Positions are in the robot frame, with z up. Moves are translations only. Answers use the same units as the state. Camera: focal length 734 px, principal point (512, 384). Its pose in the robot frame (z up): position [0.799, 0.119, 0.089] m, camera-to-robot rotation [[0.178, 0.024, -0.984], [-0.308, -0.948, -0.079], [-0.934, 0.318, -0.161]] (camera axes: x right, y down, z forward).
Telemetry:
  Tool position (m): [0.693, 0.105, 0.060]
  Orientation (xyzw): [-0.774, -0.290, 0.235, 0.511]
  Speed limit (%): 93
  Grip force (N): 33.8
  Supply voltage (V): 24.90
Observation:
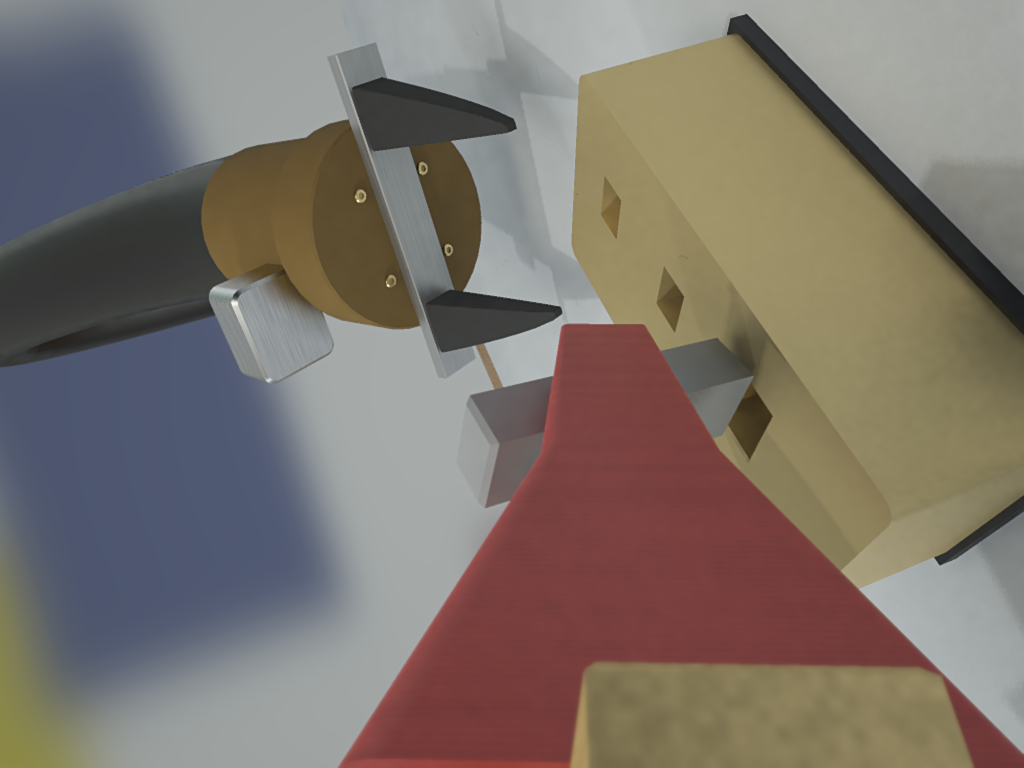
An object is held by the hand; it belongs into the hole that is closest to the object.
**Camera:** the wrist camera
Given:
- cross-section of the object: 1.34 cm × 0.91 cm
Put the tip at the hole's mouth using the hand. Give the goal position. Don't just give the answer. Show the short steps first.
Now at [0.693, 0.105, 0.060]
Move by [-0.001, -0.005, -0.002]
x: 0.693 - 0.001 = 0.692
y: 0.105 - 0.005 = 0.100
z: 0.060 - 0.002 = 0.058
Final answer: [0.692, 0.100, 0.058]

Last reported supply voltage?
24.90 V

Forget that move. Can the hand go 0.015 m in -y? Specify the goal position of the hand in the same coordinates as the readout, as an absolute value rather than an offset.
[0.693, 0.090, 0.060]
